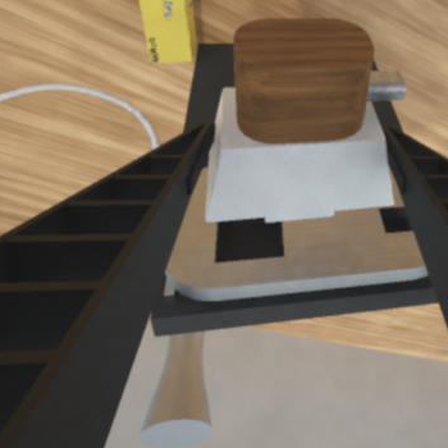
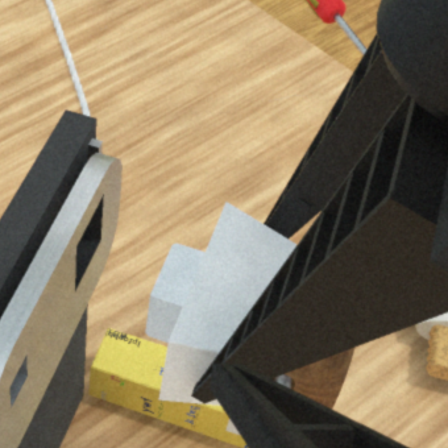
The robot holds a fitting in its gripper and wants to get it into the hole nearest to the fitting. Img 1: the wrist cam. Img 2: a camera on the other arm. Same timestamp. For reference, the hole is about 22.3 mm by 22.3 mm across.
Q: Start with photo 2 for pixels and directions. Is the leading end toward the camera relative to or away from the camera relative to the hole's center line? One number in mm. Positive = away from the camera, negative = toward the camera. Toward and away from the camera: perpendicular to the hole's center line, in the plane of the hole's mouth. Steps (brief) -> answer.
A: Photo 2: leading end at (158,288), hole at (89,243)
Photo 1: leading end at (296,194), hole at (249,231)
Let g be the gap along the axis, d the offset away from photo 2's camera, and s the offset downward in photo 2
s ≈ 6.4 mm
In photo 2 it looks 22.5 mm out along the axis: 0.98 g + 0.21 d = 22.5
In photo 1 it looks 14.1 mm across the axis (right is positive): -0.58 d + 0.82 s = 14.1
Solving: g = 26.2 mm, d = -15.3 mm
Final answer: -15.3

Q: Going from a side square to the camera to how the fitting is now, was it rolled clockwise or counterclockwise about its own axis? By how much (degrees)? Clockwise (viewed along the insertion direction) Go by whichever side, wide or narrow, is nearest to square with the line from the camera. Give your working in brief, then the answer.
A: Across its leading end, its midline runs from (147,314) to (169,264)
Square to the camera, that would run from (148,320) to (169,257)
So it's rolled about 35° clockwise
Final answer: Clockwise, 35°

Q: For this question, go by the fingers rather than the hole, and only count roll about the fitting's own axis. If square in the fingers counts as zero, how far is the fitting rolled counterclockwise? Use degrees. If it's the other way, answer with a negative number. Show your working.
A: Across its leading end, its midline runs from (147,314) to (169,264)
Square in the fingers, that would run from (148,312) to (169,266)
So it's rolled about 6° counterclockwise
Final answer: +6

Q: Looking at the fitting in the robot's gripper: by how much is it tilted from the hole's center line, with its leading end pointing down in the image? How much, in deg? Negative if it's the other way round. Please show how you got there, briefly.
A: Leading end at (158,288)
50 mm back along its center line: (335,347)
If it were straight, that would be at (336,346)
The difference has a component of 0.9 px down in the image
At about 3.73 px/mm, that's 0.9 / 3.73 = 0.2 mm
Its back end leans asin(0.2 / 50) = 0° that way
Final answer: 0
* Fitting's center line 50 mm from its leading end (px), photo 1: (303,53)
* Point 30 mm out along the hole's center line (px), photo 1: (247,168)
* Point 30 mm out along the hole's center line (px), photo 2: (183,273)
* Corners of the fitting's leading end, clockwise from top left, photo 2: (172,244), (166,283), (145,332), (150,295)
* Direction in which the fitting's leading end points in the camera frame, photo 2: [-0.92, -0.31, 0.24]
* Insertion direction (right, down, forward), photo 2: [-0.92, -0.30, 0.24]
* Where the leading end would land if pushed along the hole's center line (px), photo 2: (71,260)
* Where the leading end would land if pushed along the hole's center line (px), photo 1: (293,248)

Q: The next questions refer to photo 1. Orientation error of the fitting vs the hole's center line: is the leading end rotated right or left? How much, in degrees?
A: 0°
